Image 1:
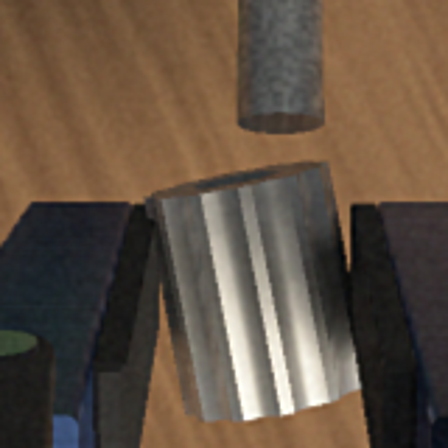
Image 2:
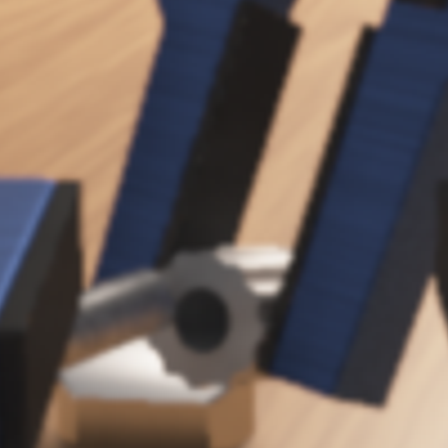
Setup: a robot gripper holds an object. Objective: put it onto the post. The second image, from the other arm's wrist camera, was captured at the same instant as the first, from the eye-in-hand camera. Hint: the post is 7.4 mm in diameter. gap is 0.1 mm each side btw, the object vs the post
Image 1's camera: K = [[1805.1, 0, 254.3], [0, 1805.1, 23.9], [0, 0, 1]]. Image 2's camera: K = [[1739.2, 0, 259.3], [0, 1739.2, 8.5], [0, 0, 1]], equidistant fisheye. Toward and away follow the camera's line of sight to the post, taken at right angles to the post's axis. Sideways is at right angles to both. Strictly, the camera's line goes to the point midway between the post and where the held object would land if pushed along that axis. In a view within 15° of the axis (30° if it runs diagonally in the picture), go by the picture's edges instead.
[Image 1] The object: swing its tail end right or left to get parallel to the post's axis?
Left

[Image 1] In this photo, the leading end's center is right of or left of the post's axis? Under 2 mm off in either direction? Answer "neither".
Left

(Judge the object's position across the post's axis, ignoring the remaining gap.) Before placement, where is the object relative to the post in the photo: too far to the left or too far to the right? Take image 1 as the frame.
It's too far to the left.

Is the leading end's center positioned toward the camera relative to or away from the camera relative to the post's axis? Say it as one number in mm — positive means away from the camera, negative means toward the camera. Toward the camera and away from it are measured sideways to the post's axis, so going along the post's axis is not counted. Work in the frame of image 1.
2.7

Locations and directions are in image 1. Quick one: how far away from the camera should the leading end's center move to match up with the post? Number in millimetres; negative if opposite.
-2.7

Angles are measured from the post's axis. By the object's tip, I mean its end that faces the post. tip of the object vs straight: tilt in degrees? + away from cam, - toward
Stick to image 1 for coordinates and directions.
-18°

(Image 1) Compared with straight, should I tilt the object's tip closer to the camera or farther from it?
Farther from the camera.
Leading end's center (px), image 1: (235, 179)
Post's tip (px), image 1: (280, 123)
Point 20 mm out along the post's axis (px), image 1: (281, 363)
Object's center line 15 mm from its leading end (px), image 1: (269, 352)
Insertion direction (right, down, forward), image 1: [0.00, -0.95, 0.30]
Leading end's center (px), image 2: (201, 320)
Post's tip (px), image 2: (150, 300)
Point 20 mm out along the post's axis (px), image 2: (270, 253)
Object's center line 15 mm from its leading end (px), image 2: (266, 314)
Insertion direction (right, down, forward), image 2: [-0.68, 0.17, -0.72]
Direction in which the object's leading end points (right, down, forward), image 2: [-0.49, -0.11, -0.86]
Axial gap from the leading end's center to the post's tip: 4.2 mm
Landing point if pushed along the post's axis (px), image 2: (175, 331)
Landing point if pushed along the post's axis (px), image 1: (236, 131)
